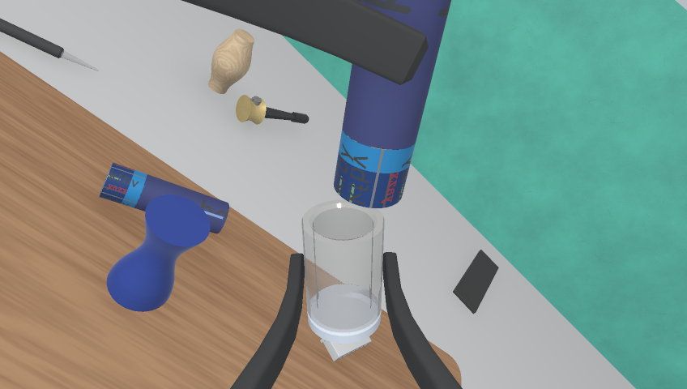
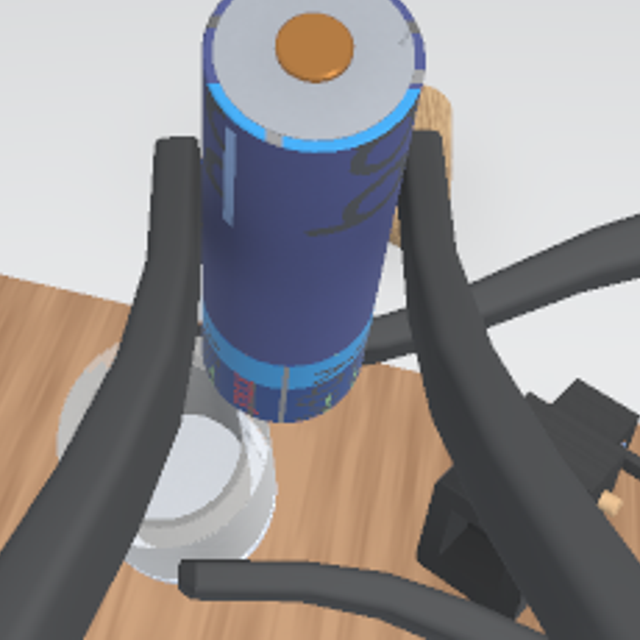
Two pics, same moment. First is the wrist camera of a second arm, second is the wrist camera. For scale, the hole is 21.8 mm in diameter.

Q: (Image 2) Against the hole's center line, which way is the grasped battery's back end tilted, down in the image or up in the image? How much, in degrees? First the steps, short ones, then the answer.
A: Tip at (282, 344)
50 mm back along its center line: (302, 155)
If it were straight, that would be at (273, 224)
The difference has a component of 70.8 px up in the image
At about 9.35 px/mm, that's 70.8 / 9.35 = 7.6 mm
Its back end leans asin(7.6 / 50) = 9° that way, so its tip points down in the image
So: Up, 9°
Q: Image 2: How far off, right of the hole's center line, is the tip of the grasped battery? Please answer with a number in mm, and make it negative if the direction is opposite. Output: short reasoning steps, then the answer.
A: Tip at (282, 344), hole at (163, 436)
Gap along the axis ≈ 21.6 mm
Pushed straight in, it lands at (285, 381)
Its miss has a component of 121.5 px right
Scale that way ≈ 7.13 px/mm
Offset = 121.5 / 7.13 = 17.0 mm
So: 17.0
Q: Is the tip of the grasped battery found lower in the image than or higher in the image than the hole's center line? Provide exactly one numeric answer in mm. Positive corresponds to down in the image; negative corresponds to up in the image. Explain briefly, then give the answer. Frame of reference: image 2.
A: Tip at (282, 344), hole at (163, 436)
Gap along the axis ≈ 21.6 mm
Pushed straight in, it lands at (285, 381)
Its miss has a component of 54.5 px up in the image
Scale that way ≈ 7.25 px/mm
Offset = 54.5 / 7.25 = 7.5 mm
So: -7.5
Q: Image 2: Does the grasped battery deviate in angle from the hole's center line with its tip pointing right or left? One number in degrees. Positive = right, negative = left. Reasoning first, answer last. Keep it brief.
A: Tip at (282, 344)
50 mm back along its center line: (302, 155)
If it were straight, that would be at (273, 224)
The difference has a component of 29.3 px right
At about 9.79 px/mm, that's 29.3 / 9.79 = 3.0 mm
Its back end leans asin(3.0 / 50) = 3° that way, so its tip points left
So: -3
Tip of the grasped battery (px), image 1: (367, 189)
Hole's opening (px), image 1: (343, 220)
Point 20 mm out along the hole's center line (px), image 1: (342, 169)
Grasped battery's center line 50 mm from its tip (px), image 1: (402, 17)
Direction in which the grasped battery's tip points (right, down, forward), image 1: [-0.14, 0.83, 0.53]
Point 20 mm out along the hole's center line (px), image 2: (149, 406)
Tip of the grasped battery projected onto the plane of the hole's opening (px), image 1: (366, 247)
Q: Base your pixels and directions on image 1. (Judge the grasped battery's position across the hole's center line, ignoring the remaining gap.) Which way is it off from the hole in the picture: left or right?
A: Right
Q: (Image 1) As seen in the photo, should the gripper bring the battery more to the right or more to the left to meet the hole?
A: It should bring it more to the left.
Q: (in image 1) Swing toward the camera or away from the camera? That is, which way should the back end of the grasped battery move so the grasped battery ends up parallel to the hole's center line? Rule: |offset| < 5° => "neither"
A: neither
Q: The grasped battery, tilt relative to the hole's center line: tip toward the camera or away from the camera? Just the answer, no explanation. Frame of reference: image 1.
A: Away
